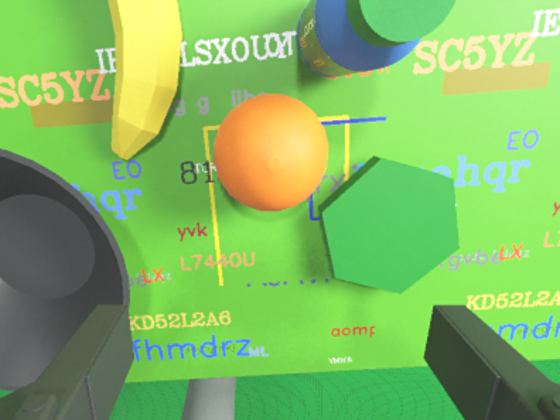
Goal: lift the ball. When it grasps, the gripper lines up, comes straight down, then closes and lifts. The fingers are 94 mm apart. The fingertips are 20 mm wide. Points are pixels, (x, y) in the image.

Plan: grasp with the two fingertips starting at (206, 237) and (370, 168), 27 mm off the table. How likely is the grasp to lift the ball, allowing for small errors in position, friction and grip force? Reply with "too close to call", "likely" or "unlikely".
unlikely
